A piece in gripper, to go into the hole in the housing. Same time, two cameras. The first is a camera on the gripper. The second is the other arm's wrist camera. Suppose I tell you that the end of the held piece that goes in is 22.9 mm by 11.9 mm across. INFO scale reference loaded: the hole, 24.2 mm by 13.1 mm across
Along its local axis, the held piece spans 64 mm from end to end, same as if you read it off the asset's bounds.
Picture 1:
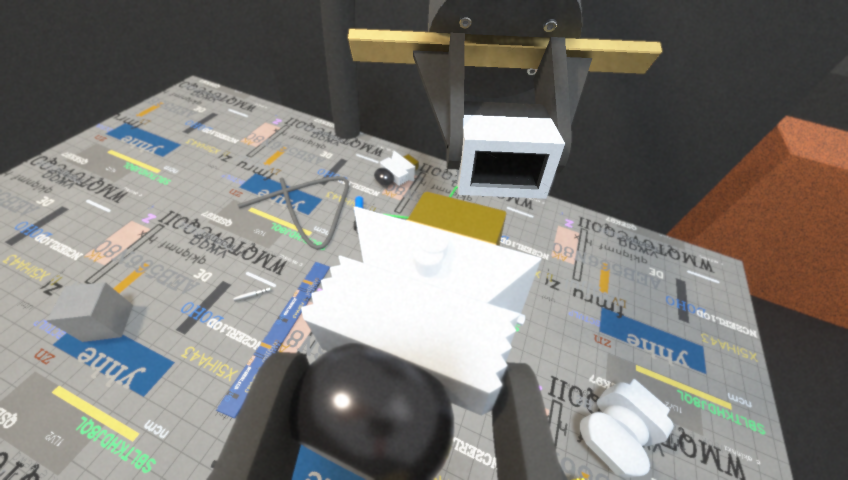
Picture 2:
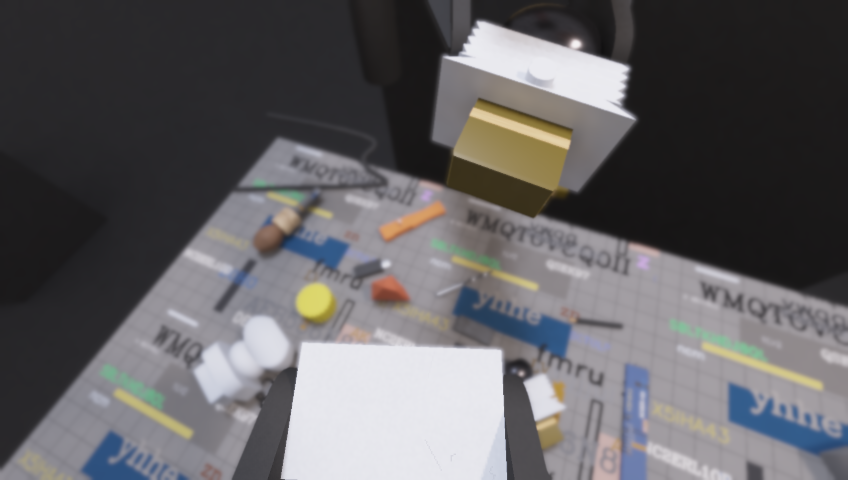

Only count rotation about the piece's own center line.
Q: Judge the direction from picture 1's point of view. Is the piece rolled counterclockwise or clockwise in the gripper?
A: counterclockwise

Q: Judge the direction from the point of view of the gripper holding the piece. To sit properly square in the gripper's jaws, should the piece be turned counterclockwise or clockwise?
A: clockwise
